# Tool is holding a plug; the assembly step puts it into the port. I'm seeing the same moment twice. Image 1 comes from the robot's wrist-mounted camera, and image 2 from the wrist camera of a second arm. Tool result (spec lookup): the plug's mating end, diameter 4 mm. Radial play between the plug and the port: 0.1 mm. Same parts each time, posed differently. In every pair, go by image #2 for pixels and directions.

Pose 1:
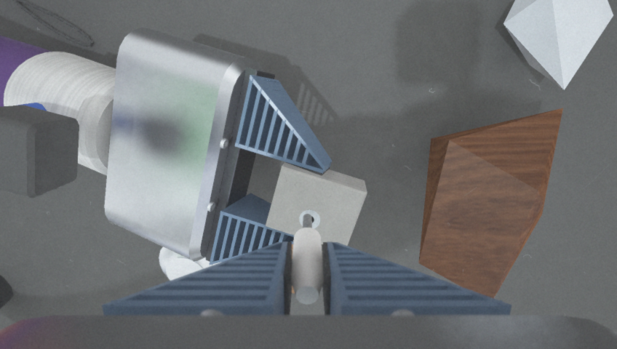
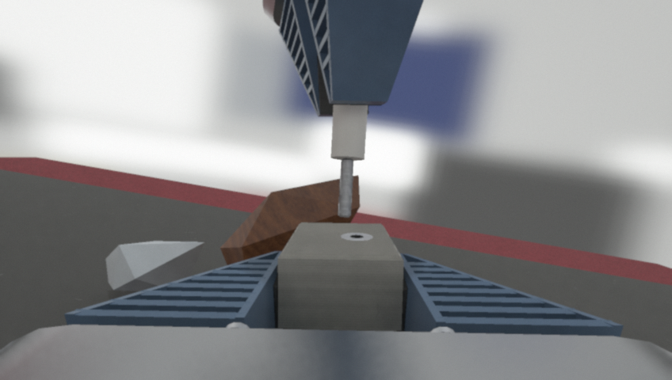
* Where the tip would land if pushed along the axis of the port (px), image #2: (344, 237)

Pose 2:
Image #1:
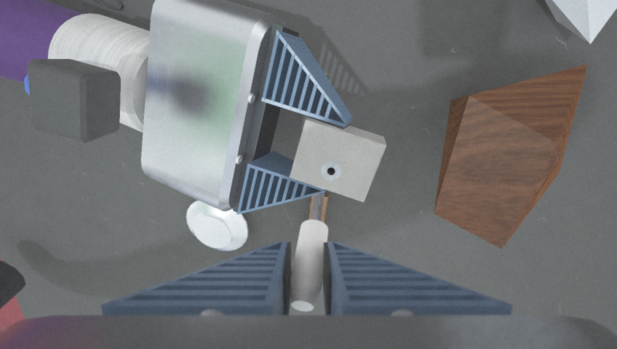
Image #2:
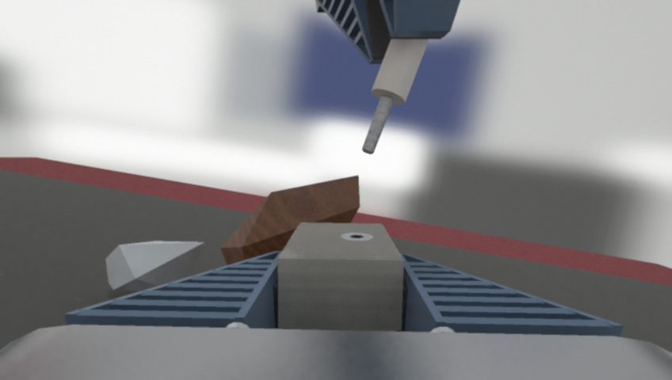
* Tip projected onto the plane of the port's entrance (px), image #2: (365, 238)

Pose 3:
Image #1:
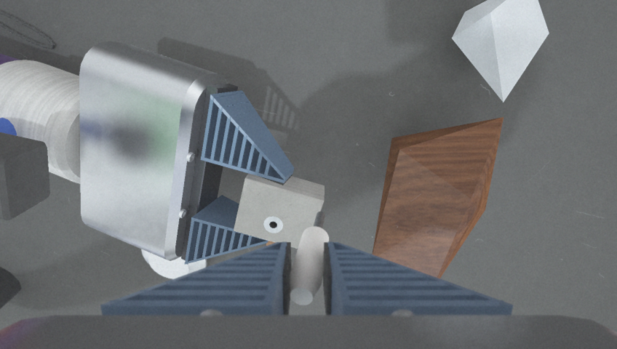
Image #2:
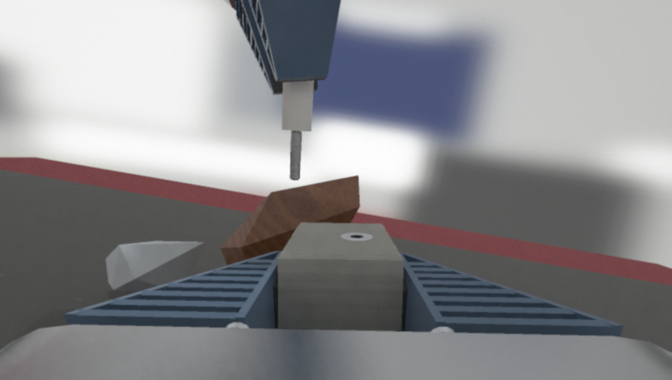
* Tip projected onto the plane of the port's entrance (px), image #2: (294, 222)

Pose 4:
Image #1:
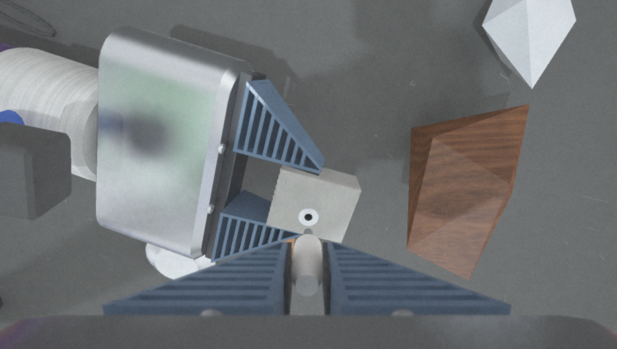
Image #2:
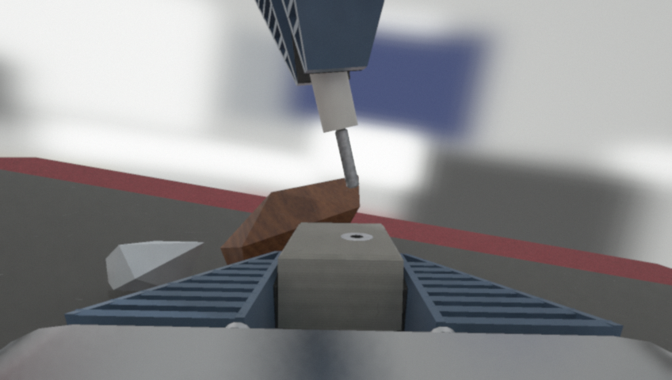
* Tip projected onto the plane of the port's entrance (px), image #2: (352, 237)
